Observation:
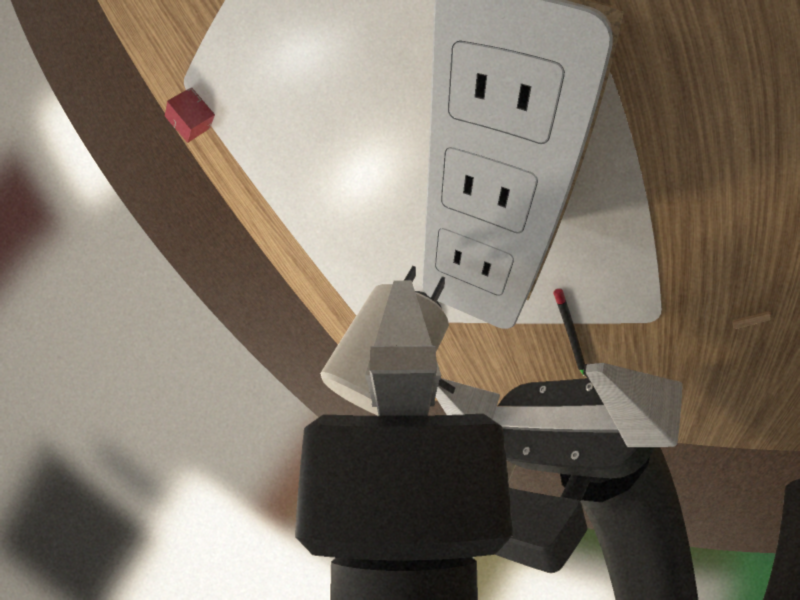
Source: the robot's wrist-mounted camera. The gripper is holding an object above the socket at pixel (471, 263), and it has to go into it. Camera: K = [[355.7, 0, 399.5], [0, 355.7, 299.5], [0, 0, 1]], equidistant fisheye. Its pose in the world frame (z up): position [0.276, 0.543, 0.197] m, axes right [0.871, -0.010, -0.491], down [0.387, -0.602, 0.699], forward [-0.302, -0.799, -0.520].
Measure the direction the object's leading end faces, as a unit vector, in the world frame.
[-0.05, 0.10, -0.99]
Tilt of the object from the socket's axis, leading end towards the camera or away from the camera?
towards
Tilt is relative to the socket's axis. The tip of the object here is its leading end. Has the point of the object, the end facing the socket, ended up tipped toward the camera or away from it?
Toward the camera
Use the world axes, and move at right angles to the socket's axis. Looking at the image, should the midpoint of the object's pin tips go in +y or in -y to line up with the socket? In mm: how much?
+y, 4 mm
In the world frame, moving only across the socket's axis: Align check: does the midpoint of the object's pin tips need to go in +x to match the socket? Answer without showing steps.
yes
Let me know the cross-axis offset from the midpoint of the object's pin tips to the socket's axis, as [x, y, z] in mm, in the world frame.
[13.5, 3.7, 0.0]
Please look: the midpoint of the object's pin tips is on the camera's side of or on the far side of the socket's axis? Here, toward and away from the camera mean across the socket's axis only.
far side
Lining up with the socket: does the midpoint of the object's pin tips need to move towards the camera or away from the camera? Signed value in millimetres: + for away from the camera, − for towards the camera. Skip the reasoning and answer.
-7
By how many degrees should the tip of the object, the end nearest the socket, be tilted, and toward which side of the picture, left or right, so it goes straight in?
4° to the right
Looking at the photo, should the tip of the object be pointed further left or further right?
It should be pointed further right.
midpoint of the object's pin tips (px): (428, 275)
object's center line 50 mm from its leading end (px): (368, 383)
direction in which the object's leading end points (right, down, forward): [0.45, -0.77, 0.45]
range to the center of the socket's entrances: 14.5 cm
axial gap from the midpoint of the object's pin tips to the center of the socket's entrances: 11 mm
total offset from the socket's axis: 14 mm
